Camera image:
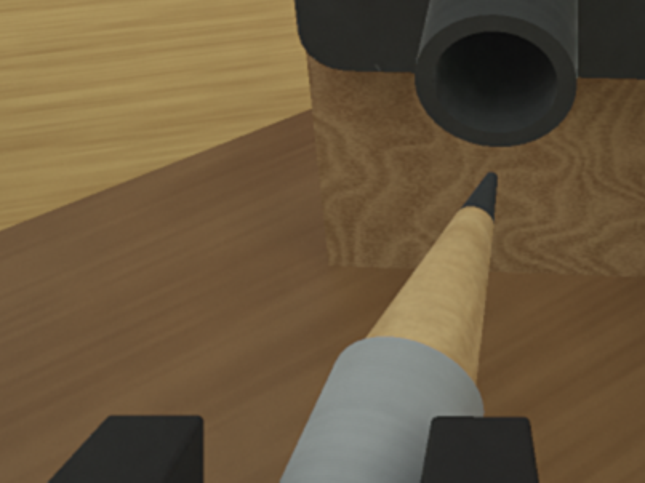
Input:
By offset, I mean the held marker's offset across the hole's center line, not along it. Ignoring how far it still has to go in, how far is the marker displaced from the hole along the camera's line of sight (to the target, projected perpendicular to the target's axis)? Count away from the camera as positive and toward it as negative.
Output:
+6 mm
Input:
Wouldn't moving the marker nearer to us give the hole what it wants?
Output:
Yes
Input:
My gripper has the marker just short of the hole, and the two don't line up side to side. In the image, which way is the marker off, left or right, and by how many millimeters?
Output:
Right, 1 mm
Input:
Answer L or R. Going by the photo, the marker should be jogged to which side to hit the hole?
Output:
L
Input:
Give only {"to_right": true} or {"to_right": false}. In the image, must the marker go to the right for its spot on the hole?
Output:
{"to_right": false}
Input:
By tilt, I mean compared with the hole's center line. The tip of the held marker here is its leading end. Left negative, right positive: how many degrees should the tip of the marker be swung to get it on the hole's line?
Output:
-10°
